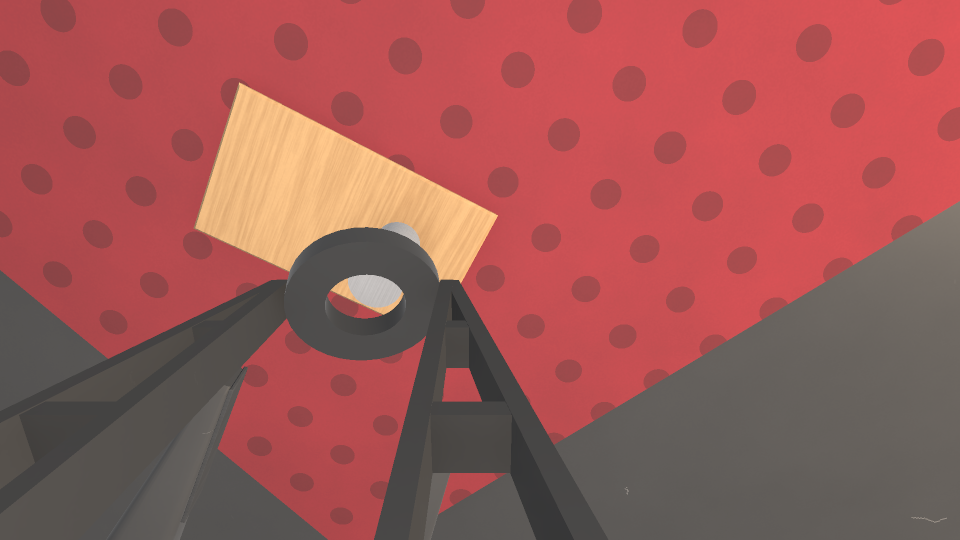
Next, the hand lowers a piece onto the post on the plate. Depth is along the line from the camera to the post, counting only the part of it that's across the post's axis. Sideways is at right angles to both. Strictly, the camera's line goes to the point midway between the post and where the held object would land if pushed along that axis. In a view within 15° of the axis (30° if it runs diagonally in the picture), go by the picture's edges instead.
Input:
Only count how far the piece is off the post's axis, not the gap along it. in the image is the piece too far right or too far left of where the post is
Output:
too far left
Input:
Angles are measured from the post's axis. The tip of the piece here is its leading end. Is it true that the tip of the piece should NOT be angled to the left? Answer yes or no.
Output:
yes
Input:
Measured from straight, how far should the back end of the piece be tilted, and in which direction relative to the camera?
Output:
7°, toward the camera
